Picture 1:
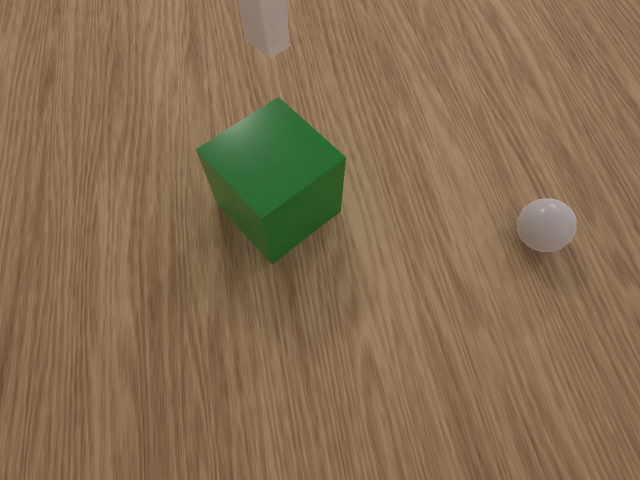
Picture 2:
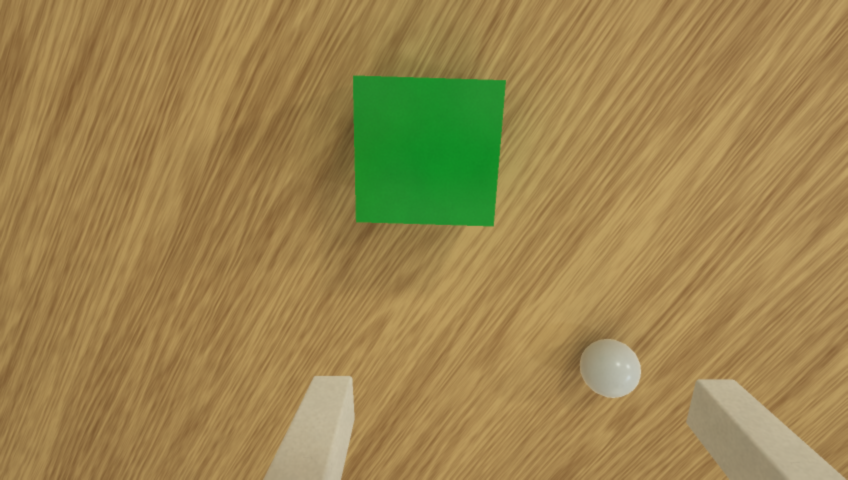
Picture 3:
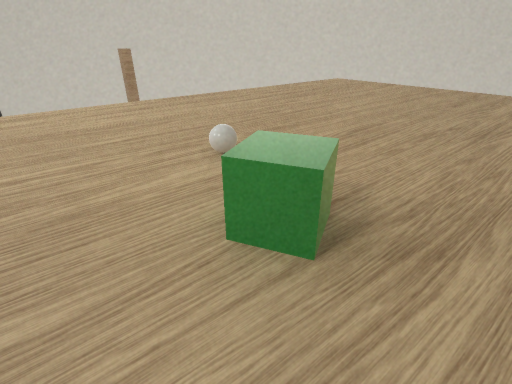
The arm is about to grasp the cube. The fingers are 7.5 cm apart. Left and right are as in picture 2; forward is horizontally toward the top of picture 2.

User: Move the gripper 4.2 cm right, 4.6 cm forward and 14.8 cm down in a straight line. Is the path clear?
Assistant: No.
